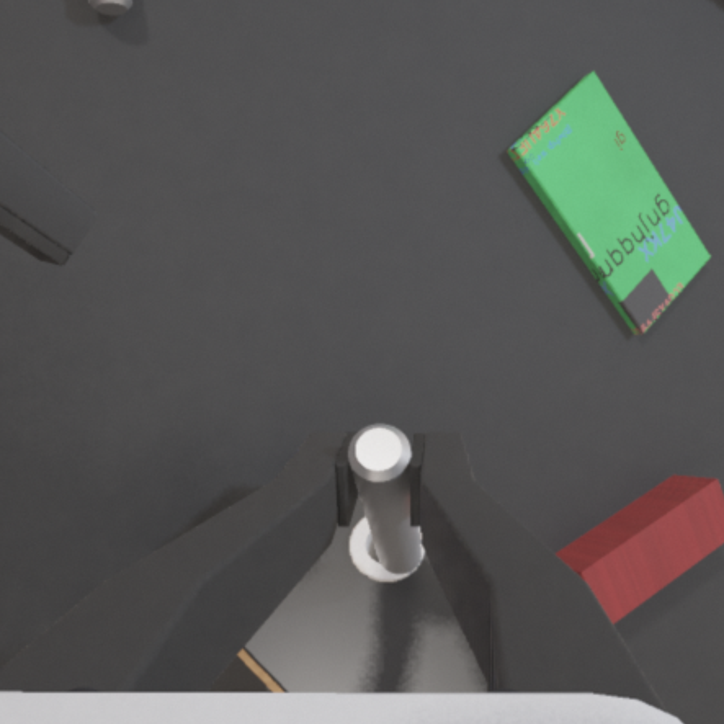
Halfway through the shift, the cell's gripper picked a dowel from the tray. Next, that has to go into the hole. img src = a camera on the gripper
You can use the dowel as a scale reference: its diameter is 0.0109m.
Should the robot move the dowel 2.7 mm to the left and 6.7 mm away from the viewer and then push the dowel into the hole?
Not yet. Swing the dowel's back end 4.2° away from the viewer, pivoting on its leading end. Then make that move, and slide it straight in.
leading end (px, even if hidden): (400, 554)
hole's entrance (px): (387, 543)
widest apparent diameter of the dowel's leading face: 32 px
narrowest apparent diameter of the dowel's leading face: 30 px
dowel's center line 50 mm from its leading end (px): (386, 485)
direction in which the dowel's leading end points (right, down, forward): [0.00, 0.36, 0.93]
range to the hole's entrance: 22.1 cm
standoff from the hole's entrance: 8.6 mm
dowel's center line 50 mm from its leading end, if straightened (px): (386, 467)
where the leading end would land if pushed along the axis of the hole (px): (401, 566)
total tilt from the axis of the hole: 4.2°
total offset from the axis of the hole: 7.3 mm
